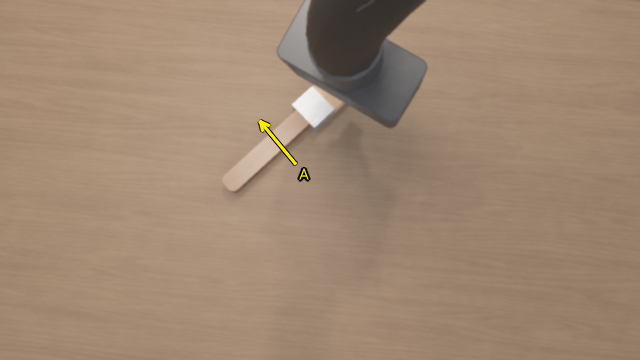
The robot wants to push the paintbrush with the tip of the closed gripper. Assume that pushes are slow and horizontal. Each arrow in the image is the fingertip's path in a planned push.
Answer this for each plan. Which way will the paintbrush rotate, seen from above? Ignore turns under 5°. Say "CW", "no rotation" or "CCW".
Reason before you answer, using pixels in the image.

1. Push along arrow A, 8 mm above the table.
Center of mass: (300, 120)
Path: (295, 163) to (260, 121)
Looking along the push, its line passes 30 mm left of the center of mass.
Pushing on the left turns it clockwise.
Answer: CW
